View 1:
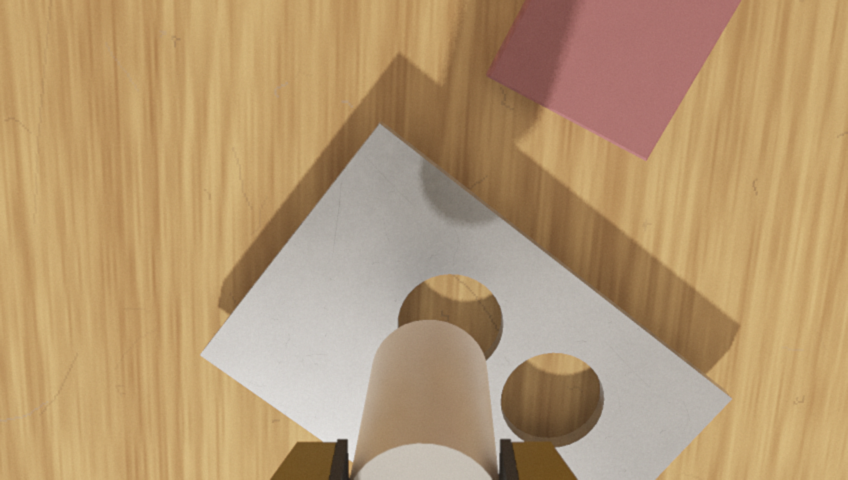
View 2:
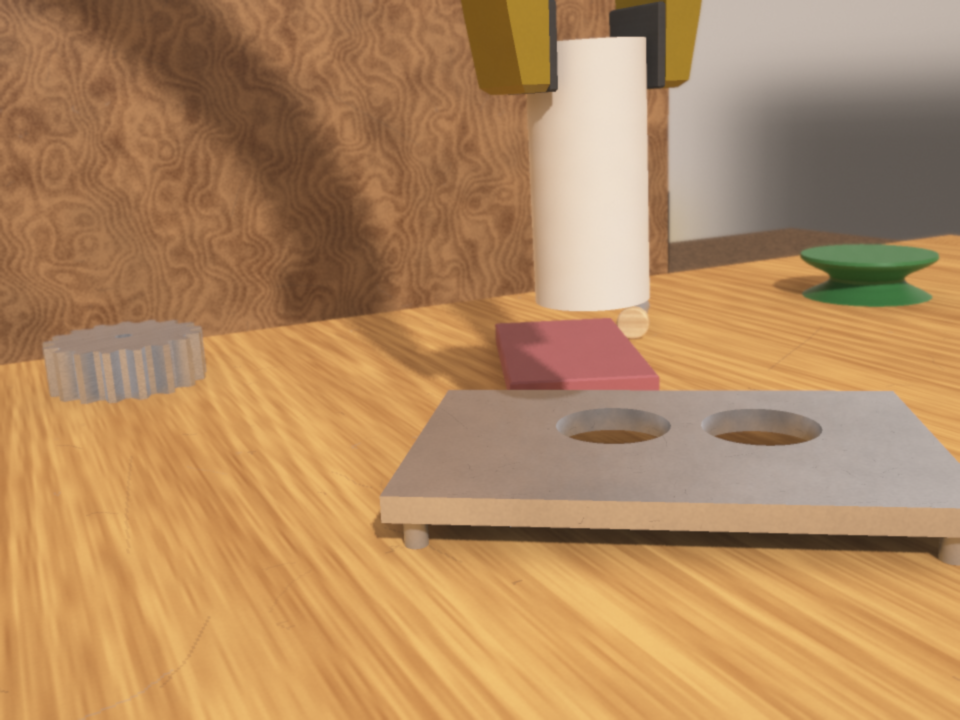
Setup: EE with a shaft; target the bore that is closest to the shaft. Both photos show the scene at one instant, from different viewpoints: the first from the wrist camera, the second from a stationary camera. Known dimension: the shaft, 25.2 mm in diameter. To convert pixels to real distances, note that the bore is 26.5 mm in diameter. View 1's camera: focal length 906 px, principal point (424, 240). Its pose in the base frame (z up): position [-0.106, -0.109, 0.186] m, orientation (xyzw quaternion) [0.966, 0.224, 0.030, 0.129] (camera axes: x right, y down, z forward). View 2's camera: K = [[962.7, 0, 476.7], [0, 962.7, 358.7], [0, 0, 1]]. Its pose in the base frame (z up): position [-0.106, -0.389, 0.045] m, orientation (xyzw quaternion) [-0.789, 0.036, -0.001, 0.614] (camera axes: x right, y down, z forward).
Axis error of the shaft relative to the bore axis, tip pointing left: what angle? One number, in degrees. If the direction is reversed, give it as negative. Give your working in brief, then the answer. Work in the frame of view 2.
Tip at (592, 298)
50 mm back along its center line: (585, 64)
If it were straight, that would be at (589, 64)
The difference has a component of 3.9 px left
At about 4.81 px/mm, that's 3.9 / 4.81 = 0.8 mm
Its rear end leans asin(0.8 / 50) = 1° that way, so its tip points right
=> -1

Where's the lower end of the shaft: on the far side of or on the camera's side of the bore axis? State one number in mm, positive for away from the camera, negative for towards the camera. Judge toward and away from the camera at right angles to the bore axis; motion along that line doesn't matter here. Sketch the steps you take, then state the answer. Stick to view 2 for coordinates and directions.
View 2: tip at (592, 298), bore at (612, 425)
View 1: tip at (429, 374), bore at (450, 324)
Let g be the gap along the axis, d the offset away from view 2's camera, and s the offset to the right in view 2
s ≈ -4.4 mm
In view 2 it looks 28.1 mm out along the axis: 0.95 g + 0.32 d = 28.1
In view 1 it looks 10.3 mm out along the axis: 0.35 g - 0.7 d + 0.62 s = 10.3
Solving: g = 30.7 mm, d = -3.3 mm
=> -3.3

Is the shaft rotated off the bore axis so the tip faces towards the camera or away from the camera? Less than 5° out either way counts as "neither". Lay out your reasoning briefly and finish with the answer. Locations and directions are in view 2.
If it were straight, the shaft would be seen about 79° from end-on
It's seen about 78° from end-on
Its rear end leans 79 - 78 = 1° towards the camera, so its tip points away from the camera
=> neither
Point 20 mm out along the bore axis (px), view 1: (452, 355)
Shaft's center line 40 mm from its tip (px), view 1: (425, 468)
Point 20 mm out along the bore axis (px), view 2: (612, 341)
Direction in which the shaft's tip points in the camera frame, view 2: [0.06, 0.96, 0.26]
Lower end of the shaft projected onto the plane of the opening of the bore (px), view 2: (593, 429)
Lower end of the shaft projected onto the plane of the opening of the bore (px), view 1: (428, 324)
